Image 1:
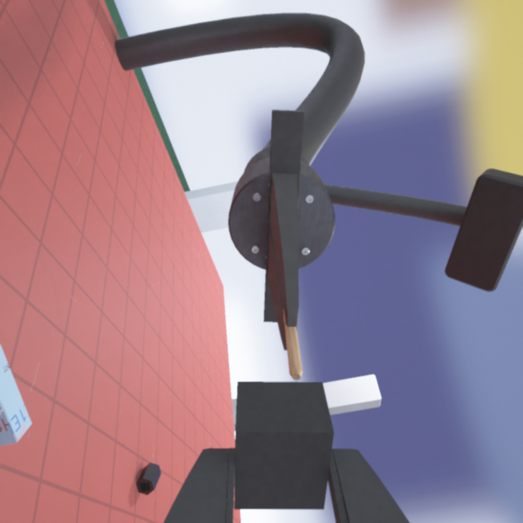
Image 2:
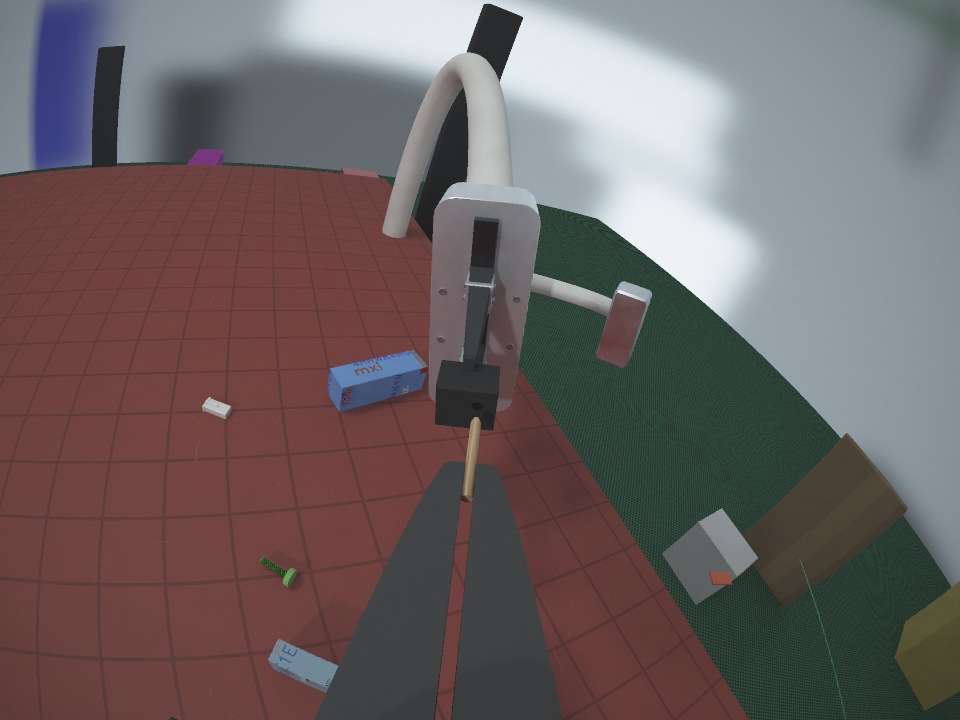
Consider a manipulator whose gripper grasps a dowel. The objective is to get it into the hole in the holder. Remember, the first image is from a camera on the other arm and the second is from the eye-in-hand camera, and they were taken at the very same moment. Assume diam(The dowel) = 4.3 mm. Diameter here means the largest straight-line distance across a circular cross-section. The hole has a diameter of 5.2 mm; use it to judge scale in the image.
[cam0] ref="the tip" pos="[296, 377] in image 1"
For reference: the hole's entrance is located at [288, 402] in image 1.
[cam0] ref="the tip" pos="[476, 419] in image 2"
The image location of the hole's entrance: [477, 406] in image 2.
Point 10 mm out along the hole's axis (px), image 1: [285, 380]
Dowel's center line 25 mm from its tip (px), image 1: [291, 334]
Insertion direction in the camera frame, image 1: [0.02, 0.41, -0.91]
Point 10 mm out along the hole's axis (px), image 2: [476, 422]
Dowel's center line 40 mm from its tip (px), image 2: [467, 493]
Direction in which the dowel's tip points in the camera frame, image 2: [0.07, -0.56, 0.82]
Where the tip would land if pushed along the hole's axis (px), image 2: [478, 400]
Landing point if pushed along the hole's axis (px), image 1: [300, 403]
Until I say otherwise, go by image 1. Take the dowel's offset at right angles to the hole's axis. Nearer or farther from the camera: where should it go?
nearer
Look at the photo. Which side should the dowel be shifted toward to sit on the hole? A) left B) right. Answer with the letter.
A
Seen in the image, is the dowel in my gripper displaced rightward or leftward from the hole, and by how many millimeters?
Rightward, 3.6 mm
